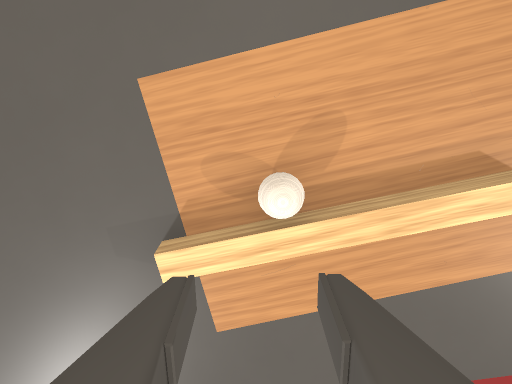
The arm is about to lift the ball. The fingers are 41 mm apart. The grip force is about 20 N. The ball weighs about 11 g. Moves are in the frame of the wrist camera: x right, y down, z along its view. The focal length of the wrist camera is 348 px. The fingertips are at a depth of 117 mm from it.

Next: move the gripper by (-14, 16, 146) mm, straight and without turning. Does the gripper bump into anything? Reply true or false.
true
